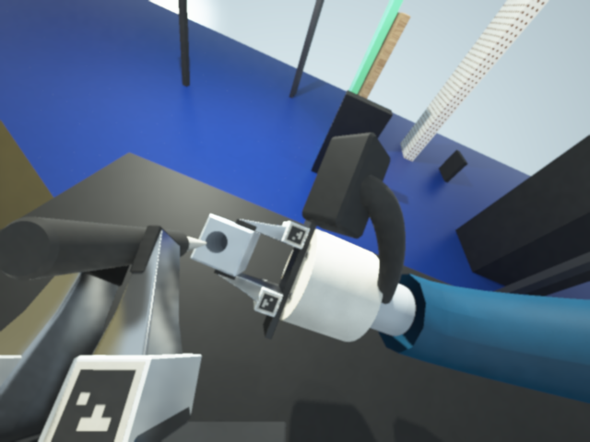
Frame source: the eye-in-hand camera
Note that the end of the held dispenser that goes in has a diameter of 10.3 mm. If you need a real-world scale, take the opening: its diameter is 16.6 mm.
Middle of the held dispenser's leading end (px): (204, 243)
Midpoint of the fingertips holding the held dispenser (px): (142, 236)
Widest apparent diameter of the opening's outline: 23 px
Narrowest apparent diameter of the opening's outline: 22 px
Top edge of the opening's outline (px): (216, 230)
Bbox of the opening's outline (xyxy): [205, 230, 227, 253]
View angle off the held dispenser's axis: 21°
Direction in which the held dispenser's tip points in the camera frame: [-0.02, 0.08, 1.00]
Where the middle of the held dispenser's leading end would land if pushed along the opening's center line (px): (213, 243)
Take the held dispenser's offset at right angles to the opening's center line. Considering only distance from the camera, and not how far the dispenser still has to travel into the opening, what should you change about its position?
Move it closer to the camera
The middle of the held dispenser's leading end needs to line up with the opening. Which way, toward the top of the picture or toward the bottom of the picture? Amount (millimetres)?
Up, 0.9 mm
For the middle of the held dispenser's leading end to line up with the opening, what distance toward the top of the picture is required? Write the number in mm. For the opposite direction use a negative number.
0.9
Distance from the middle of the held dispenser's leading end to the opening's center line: 2.3 mm
